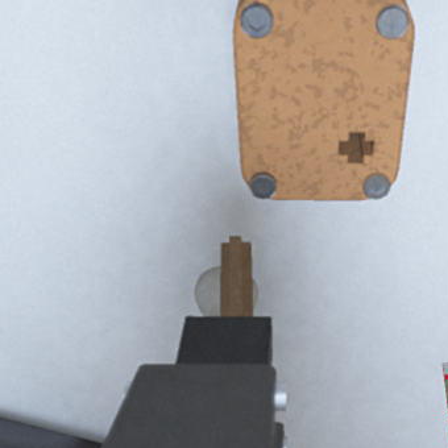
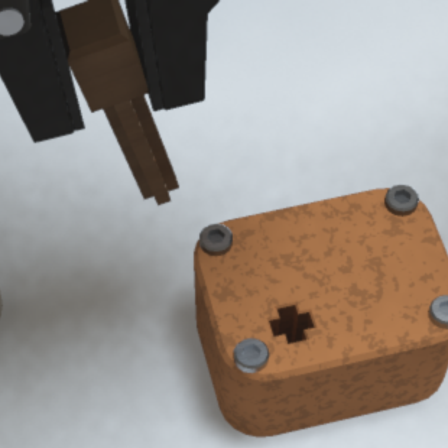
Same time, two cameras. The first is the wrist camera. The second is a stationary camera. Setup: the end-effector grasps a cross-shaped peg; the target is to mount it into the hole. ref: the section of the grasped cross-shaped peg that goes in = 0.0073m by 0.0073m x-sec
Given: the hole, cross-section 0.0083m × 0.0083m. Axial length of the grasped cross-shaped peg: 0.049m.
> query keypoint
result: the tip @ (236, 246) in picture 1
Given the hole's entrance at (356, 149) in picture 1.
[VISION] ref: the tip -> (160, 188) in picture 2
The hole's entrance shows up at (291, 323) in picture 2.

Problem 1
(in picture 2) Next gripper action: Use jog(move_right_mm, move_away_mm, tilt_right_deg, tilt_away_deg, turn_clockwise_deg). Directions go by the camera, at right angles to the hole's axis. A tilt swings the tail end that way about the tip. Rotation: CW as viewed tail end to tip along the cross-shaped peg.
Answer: jog(25.9, -23.0, 10, 7, 0)

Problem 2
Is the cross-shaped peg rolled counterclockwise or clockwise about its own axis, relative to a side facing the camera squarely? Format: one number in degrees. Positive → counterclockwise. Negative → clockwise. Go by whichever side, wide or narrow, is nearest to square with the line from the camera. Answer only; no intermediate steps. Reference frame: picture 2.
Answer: -6

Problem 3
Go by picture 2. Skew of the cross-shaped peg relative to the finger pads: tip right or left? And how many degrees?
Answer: Right, 8°
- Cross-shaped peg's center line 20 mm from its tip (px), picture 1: (236, 312)
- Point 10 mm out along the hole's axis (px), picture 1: (359, 170)
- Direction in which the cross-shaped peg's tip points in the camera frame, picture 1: [-0.07, -0.79, 0.61]
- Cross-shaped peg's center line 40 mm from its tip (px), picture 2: (105, 58)
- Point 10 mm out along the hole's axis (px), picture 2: (294, 295)
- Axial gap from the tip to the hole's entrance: 12.9 mm
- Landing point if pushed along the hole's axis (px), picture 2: (163, 227)
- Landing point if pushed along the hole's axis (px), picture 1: (240, 215)

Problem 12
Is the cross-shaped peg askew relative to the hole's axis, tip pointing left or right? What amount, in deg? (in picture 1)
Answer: Left, 4°

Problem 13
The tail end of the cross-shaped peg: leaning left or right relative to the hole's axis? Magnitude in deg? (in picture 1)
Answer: Right, 4°
